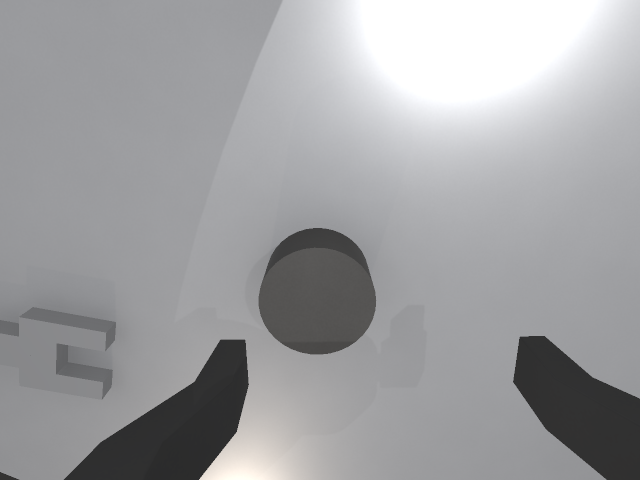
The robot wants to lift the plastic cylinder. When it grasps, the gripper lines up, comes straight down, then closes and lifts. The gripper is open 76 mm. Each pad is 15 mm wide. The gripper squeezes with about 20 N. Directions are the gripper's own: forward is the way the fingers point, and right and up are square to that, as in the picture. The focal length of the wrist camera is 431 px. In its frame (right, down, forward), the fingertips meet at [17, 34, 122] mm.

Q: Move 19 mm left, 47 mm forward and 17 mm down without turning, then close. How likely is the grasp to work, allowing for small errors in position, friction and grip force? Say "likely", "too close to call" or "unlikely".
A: too close to call

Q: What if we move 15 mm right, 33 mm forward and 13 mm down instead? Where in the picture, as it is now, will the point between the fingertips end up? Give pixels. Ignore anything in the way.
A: [409, 339]
